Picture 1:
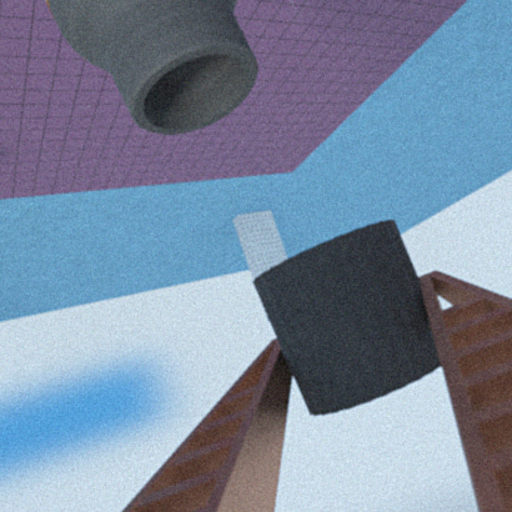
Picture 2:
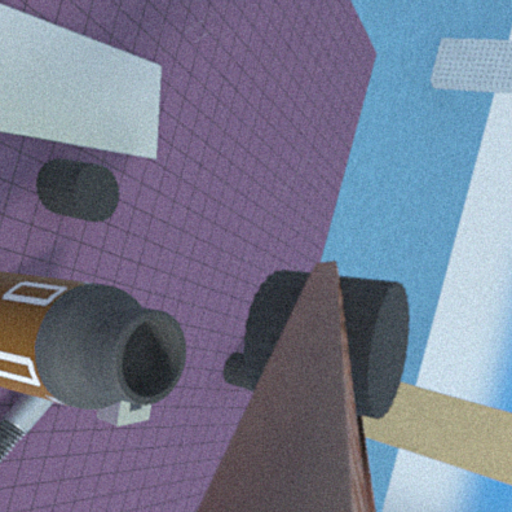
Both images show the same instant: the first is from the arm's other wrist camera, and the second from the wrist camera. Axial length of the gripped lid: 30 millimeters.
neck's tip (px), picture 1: (197, 94)
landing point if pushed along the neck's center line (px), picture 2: (166, 316)
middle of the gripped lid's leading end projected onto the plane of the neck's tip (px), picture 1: (245, 95)
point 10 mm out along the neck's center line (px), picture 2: (180, 363)
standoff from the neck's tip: 38 mm
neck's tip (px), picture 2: (153, 358)
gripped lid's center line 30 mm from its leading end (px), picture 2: (390, 350)
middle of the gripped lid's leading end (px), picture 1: (323, 252)
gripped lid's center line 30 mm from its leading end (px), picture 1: (378, 382)

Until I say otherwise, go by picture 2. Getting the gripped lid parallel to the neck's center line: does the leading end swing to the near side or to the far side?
far side

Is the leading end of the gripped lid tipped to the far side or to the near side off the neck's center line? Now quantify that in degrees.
near side, 6°

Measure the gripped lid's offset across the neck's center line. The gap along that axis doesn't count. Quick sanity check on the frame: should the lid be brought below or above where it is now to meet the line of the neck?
Below

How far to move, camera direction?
2 mm toward the camera.

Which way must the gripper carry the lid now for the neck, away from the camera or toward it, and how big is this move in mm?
Toward the camera, 2 mm.
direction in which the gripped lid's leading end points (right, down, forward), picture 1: [-0.39, -0.92, -0.04]
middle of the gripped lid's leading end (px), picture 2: (277, 333)
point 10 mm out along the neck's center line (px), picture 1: (219, 139)
